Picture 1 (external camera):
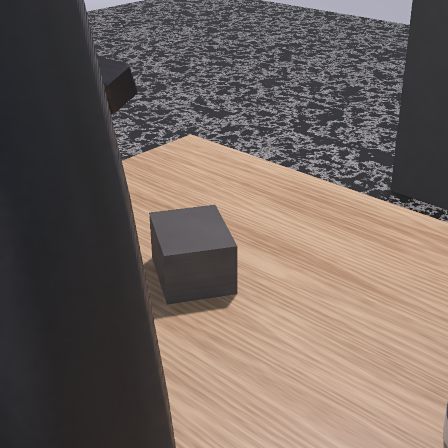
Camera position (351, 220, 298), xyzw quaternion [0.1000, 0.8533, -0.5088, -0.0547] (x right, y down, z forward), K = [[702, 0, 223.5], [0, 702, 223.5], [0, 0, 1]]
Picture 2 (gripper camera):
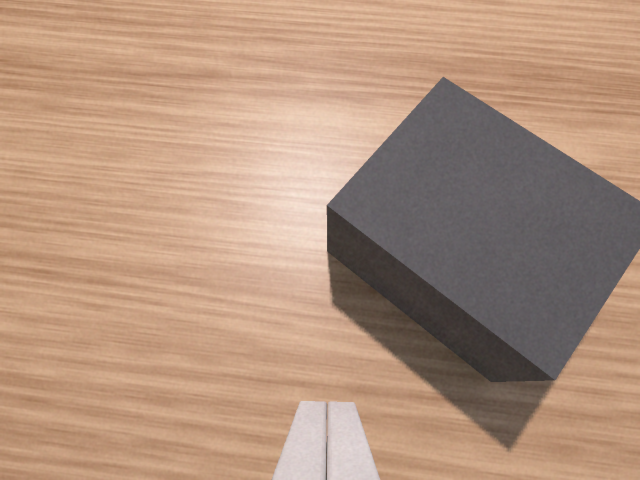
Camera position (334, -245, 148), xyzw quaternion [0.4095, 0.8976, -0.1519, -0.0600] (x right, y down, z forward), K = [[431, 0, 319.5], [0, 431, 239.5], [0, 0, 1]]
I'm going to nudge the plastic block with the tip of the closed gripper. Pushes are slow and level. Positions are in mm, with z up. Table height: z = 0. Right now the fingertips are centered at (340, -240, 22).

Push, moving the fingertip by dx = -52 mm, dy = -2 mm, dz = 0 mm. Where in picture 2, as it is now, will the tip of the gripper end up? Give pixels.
(436, 272)

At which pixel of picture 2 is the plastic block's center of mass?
(468, 235)

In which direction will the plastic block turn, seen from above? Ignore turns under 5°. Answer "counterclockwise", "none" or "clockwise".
none

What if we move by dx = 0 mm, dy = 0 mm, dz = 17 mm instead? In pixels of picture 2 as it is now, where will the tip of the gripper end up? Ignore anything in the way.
(327, 422)

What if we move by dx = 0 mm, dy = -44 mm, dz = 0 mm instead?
(212, 310)
